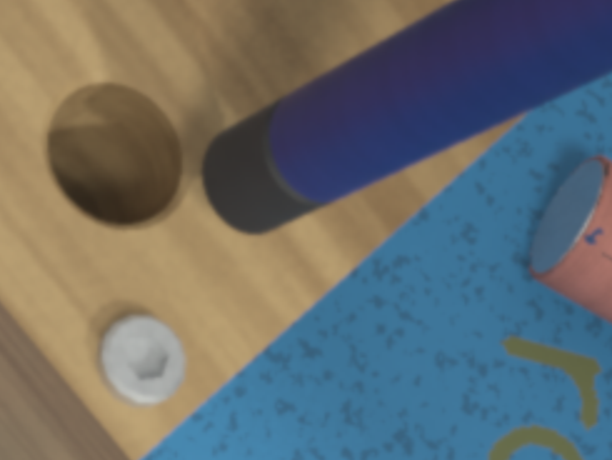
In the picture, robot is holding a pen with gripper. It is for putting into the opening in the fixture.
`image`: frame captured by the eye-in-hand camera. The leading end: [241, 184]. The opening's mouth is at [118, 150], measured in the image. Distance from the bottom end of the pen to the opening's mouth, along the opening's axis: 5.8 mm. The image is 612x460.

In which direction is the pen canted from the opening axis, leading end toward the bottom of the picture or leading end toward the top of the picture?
up
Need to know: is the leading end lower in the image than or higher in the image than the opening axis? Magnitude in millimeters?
3.4 mm lower
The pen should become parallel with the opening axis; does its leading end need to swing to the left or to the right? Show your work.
Leading end at [241, 184]
30 mm back along its center line: [476, 63]
If it were straight, that would be at [421, 26]
The difference has a component of 58.6 px to the right
At about 14.35 px/mm, that's 58.6 / 14.35 = 4.1 mm
Its tail end leans asin(4.1 / 30) = 8° that way, so its leading end points to the left
Answer: right
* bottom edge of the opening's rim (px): [118, 221]
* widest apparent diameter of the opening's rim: 150 px
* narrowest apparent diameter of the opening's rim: 127 px
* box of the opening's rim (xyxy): [50, 79, 185, 222]
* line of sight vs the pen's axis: 34°
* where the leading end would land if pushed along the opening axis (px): [213, 208]
